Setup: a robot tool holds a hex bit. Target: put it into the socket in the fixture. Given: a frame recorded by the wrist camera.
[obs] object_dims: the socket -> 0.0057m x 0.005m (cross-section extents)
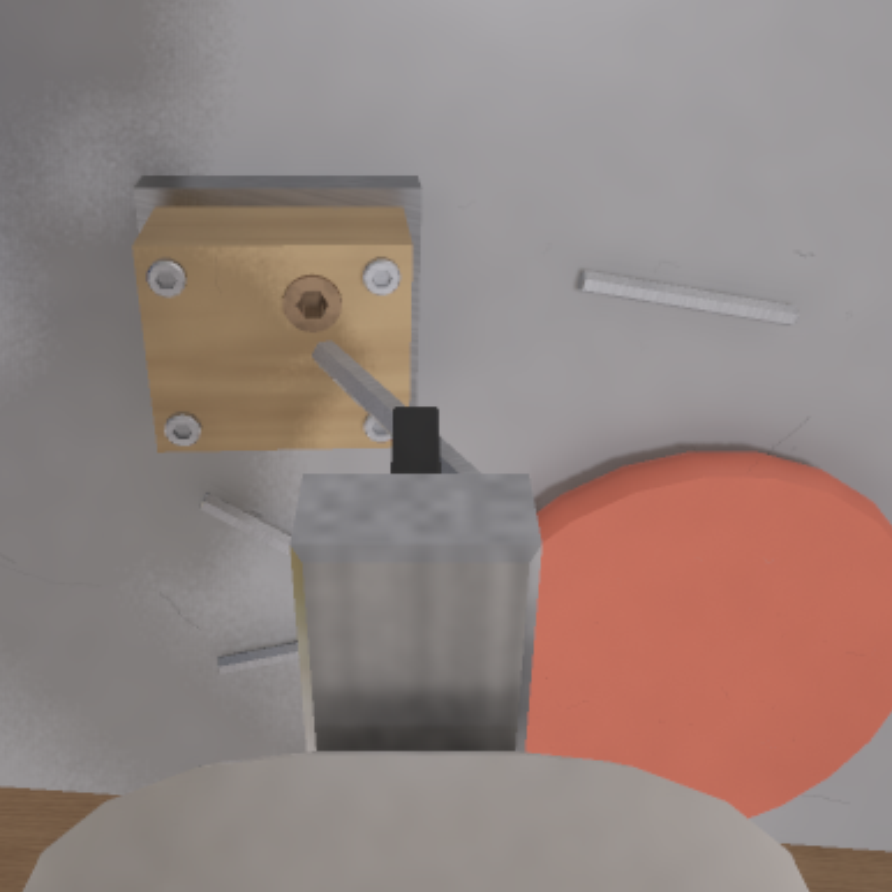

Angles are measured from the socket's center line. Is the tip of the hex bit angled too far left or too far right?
Too far left
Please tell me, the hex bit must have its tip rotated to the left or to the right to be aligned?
To the right.
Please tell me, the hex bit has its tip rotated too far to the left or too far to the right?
Too far to the left.
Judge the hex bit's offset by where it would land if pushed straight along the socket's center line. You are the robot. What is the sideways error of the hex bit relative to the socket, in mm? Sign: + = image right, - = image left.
+2.3 mm
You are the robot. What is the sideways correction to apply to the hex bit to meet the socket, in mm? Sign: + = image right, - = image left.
-2.3 mm
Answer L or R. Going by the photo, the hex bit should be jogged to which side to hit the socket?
L
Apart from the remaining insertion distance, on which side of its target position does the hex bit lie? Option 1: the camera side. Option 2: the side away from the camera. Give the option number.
2
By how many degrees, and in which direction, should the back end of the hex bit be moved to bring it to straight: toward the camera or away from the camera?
3°, away from the camera
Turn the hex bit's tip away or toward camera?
toward
